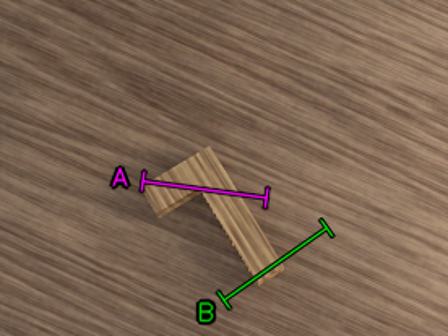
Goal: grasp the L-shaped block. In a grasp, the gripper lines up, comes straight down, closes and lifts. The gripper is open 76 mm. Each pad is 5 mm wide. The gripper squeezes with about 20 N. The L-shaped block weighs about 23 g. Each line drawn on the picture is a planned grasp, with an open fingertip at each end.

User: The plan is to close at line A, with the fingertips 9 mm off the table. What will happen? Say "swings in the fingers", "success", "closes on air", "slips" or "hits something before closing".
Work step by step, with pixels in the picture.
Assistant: Open fingertips: (143, 181) and (266, 197)
Way in: clear.
The fingers overlap it by 9 mm from their tips.
They meet a corner or a slope.
That's too steep for friction to hold.
Answer: slips
